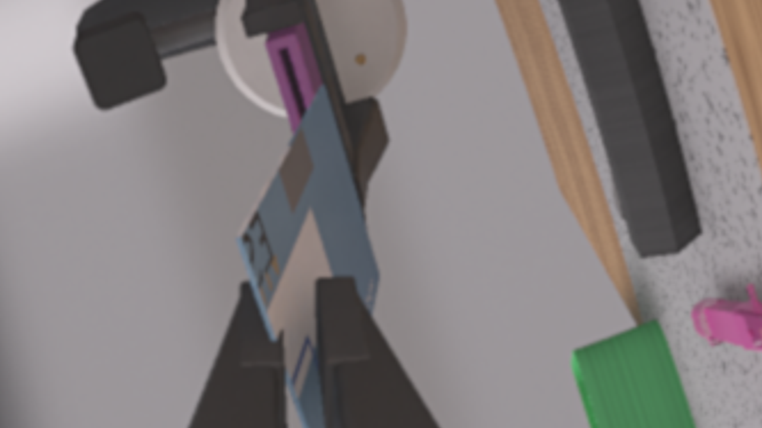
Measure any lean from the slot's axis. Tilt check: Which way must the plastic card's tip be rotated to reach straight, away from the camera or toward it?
The tip must be rotated 2° toward the camera.
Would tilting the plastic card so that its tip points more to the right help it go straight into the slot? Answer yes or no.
no
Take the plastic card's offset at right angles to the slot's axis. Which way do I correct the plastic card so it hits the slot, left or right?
left
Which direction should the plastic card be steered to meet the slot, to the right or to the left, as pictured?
It should be steered to the left.
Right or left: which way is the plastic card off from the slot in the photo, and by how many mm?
Right, 10.8 mm
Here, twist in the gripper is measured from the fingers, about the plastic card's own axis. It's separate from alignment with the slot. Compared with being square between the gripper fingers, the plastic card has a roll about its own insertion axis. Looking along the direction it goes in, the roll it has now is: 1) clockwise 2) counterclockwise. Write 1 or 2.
2
